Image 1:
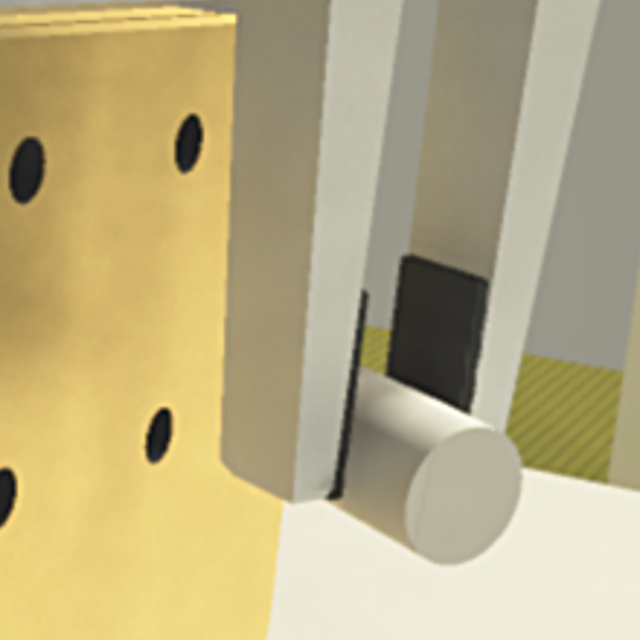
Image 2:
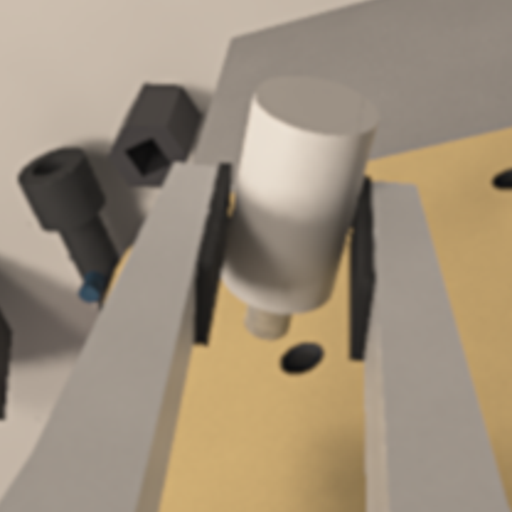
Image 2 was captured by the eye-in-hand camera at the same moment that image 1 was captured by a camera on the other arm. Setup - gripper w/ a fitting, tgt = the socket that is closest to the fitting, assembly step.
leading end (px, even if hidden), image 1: [270, 394]
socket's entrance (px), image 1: [159, 435]
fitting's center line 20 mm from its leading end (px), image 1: [393, 459]
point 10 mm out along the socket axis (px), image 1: [244, 456]
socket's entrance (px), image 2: [301, 358]
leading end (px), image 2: [266, 325]
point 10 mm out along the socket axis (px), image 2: [277, 300]
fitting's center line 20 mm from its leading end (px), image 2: [298, 185]
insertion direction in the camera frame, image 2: [0.33, 0.82, 0.46]
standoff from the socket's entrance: 12.0 mm
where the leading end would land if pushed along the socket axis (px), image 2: [296, 397]
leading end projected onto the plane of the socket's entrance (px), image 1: [166, 370]
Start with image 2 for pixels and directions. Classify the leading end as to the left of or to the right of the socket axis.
left
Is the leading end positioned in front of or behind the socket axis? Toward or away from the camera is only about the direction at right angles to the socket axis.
in front
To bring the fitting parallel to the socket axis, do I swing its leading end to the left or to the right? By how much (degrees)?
right, 28°
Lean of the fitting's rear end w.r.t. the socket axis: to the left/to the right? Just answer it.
right
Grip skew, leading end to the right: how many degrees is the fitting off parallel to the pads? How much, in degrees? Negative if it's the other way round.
-7
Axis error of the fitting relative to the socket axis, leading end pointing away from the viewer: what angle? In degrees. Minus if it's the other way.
8
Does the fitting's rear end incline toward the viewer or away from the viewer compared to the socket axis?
toward
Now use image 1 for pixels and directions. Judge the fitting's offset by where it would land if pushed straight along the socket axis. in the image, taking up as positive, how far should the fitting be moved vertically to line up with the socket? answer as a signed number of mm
-6.9 mm
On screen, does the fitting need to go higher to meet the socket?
No
